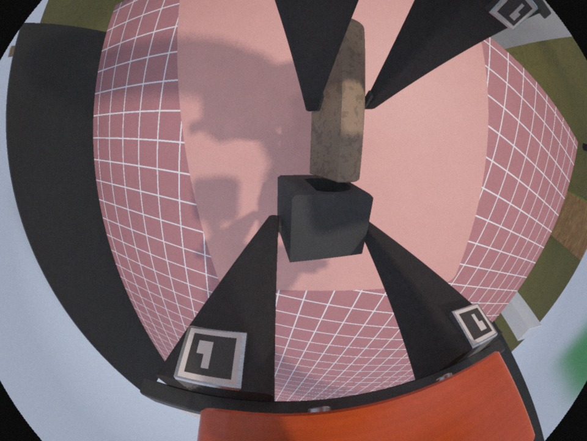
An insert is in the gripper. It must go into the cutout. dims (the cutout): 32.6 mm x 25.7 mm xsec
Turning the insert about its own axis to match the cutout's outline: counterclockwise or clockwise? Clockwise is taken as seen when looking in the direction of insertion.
Clockwise

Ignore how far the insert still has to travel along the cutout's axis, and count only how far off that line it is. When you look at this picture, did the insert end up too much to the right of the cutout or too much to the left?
right

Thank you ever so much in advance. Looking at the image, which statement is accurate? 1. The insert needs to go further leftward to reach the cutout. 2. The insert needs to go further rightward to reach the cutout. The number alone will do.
1

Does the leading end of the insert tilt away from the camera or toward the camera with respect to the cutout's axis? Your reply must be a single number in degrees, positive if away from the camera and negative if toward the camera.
0

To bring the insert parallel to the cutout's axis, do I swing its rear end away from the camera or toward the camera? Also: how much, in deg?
0°

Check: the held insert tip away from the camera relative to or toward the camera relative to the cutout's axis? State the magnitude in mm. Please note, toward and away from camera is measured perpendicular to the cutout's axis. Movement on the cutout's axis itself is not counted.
Hard to tell from this view: somewhere between 1.0 mm toward and 10.0 mm away. A closer look or another angle would help.

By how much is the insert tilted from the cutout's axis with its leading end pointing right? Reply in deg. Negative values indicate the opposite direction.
1

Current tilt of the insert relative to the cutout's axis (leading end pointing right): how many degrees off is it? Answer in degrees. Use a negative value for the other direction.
1
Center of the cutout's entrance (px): (324, 184)
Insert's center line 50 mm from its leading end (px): (337, 95)
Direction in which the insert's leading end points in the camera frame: [-0.02, 0.91, 0.41]
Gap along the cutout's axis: 4.8 mm
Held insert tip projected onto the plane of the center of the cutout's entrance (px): (332, 184)
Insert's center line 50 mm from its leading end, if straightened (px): (339, 95)
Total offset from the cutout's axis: 5.8 mm
